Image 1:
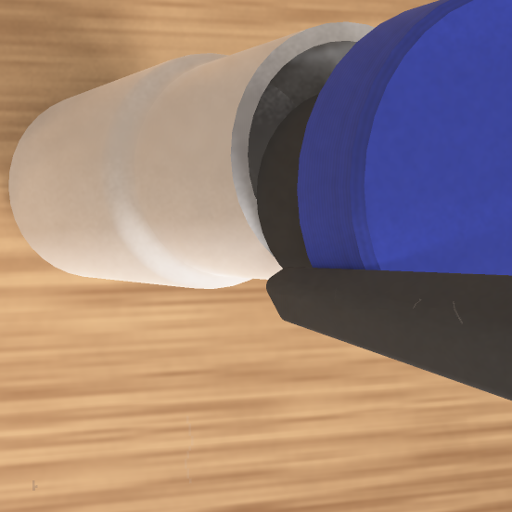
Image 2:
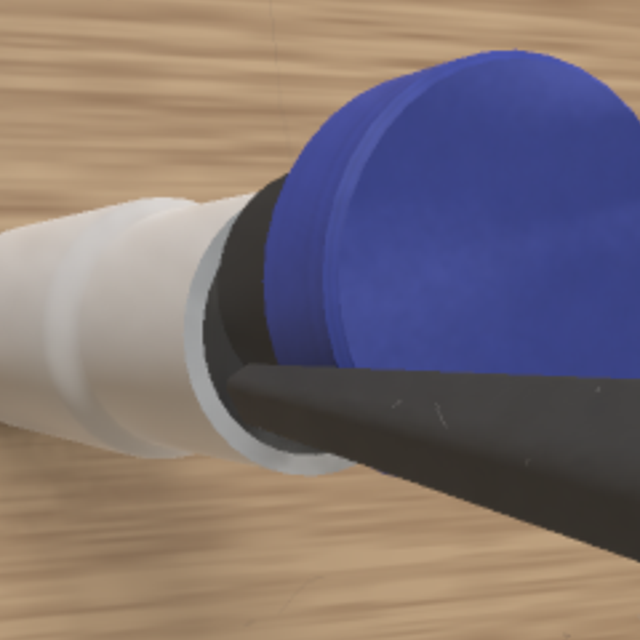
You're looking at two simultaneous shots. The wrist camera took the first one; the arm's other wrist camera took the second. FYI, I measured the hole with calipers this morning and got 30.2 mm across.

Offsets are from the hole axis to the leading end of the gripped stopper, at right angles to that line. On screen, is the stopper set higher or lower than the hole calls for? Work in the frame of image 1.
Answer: lower
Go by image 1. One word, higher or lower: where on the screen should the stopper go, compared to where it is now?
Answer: higher
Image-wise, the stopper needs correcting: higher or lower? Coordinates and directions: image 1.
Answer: Higher
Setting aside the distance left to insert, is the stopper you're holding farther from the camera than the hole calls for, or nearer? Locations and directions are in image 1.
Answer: Nearer
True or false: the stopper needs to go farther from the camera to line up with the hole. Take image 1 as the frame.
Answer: True
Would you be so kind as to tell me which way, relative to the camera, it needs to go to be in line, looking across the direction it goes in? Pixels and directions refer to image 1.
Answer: Away from the camera
